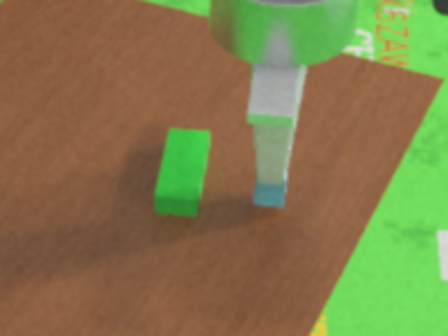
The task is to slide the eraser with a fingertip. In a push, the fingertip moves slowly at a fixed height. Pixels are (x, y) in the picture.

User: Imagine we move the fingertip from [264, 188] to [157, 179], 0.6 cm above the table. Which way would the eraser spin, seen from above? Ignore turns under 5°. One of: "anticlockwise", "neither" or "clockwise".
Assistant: clockwise
